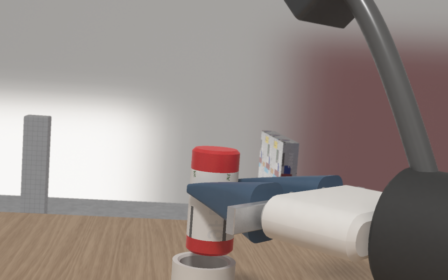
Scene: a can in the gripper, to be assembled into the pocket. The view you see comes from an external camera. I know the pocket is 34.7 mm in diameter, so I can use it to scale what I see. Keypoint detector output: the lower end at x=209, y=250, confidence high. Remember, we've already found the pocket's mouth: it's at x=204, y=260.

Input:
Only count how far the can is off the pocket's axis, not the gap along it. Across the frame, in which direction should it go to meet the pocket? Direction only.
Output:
left
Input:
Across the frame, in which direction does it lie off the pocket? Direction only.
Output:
right
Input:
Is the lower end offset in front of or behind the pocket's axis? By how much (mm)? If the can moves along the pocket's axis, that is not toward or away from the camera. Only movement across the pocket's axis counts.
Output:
Can't tell exactly from this view: somewhere between 9.0 mm in front and 2.0 mm behind. I'd look again from closer, or from another side.
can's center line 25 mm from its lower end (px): x=211, y=215
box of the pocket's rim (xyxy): [179, 253, 228, 267]
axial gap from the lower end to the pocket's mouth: 7.9 mm
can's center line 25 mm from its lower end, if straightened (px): x=211, y=215
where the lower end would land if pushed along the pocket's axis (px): x=208, y=261
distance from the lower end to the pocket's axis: 3.3 mm
